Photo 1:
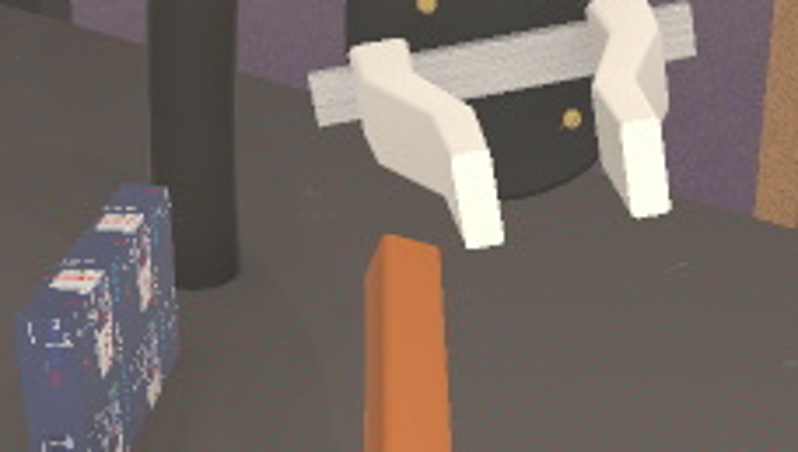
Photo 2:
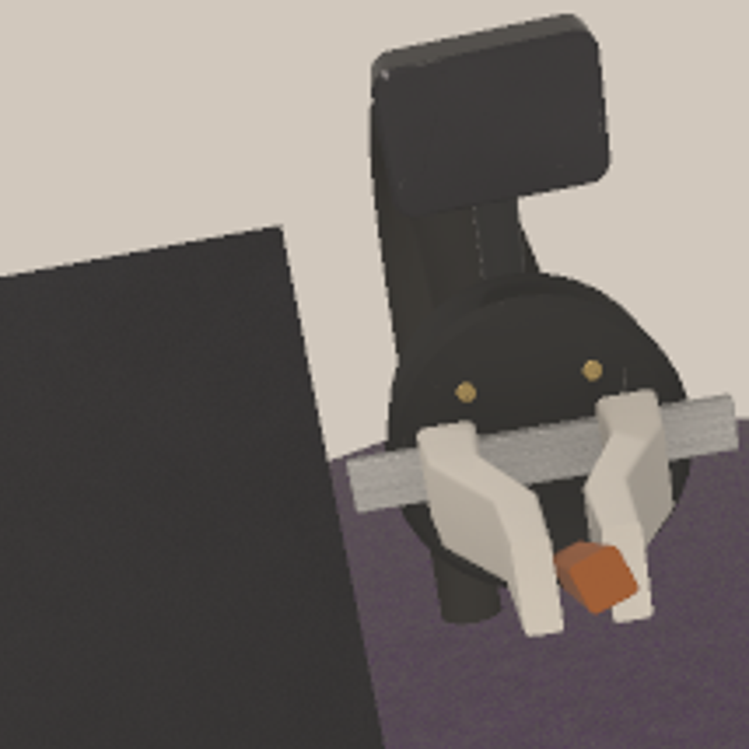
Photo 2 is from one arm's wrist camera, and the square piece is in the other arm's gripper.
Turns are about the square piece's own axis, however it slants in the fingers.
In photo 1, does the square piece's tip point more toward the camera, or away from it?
Away

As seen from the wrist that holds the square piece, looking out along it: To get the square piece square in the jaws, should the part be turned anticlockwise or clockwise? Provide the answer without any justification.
Anticlockwise

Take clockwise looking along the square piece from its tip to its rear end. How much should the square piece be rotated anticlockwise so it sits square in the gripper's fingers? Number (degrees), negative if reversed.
-19

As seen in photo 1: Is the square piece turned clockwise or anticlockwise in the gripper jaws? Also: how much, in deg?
Clockwise, 19°
